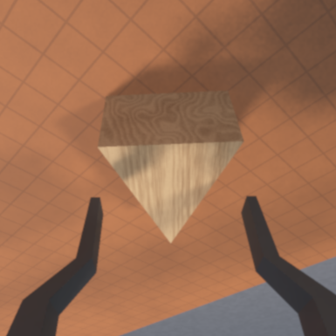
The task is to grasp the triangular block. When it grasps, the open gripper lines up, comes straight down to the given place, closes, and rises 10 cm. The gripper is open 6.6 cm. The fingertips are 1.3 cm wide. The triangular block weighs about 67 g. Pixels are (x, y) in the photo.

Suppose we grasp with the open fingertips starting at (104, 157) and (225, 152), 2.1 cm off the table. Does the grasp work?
Yes.
